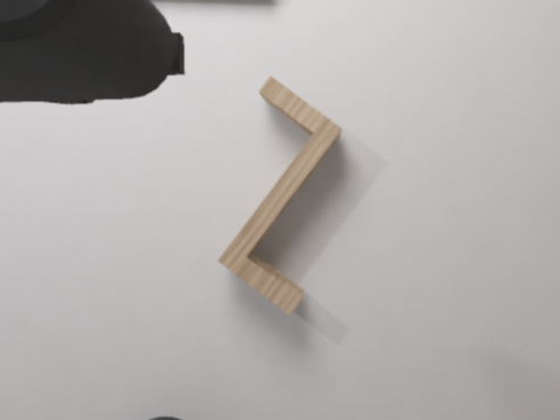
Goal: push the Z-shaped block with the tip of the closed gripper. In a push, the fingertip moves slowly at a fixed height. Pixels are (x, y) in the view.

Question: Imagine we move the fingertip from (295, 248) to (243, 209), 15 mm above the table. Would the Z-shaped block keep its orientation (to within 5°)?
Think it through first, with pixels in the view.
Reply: In the view, it goes mostly left.
The center of mass is at (282, 194).
The push's line passes below the center of mass.
Pushing left, below the center of mass, turns it clockwise.
Answer: No.
